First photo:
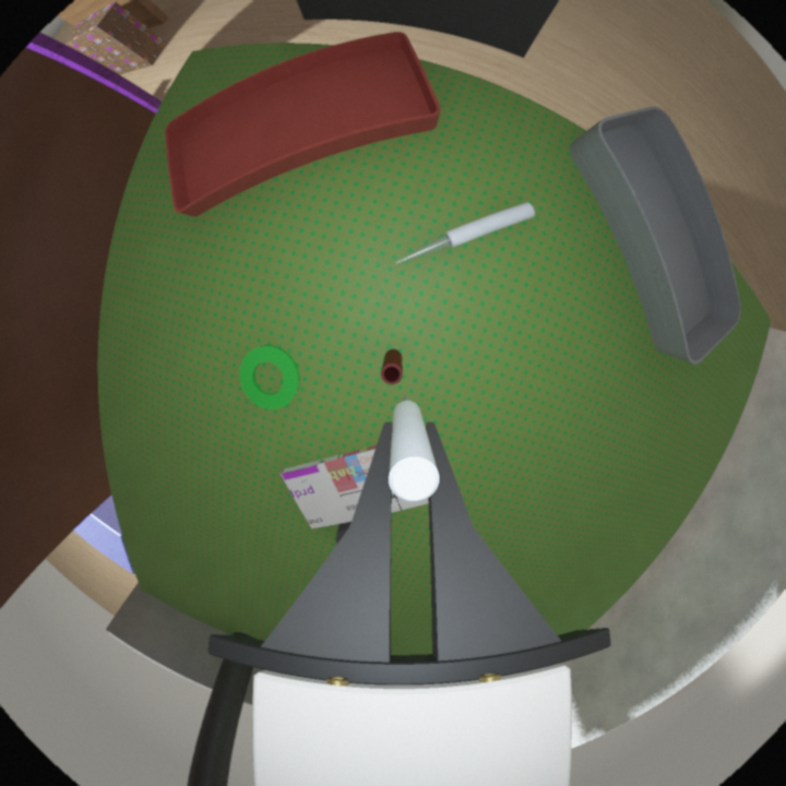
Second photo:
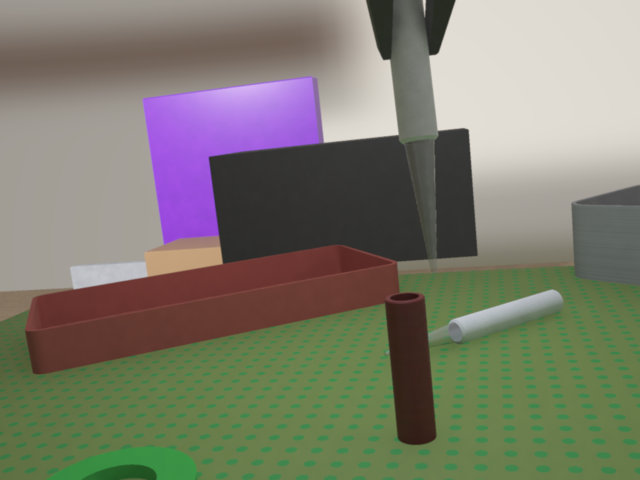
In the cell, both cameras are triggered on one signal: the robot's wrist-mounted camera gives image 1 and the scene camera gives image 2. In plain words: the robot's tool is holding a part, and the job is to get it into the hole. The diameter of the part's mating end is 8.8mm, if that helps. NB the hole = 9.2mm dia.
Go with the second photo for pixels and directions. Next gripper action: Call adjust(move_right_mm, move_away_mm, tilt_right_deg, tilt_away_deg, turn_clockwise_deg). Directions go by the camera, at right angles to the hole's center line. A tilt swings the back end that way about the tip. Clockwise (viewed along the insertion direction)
adjust(-9.5, 8.4, 2, -8, 0)
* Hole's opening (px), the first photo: (391, 374)
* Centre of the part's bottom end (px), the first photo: (405, 396)
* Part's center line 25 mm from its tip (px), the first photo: (406, 406)
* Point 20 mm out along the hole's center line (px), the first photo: (390, 384)
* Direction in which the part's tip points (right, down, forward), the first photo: [0.00, -0.17, 0.99]
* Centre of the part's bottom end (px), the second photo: (434, 272)
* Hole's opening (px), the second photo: (404, 296)
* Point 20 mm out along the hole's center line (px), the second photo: (398, 233)
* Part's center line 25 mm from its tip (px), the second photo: (424, 188)
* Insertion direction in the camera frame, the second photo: [0.11, 0.98, 0.16]
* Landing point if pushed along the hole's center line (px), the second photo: (436, 301)
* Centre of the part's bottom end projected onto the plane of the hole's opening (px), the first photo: (404, 391)
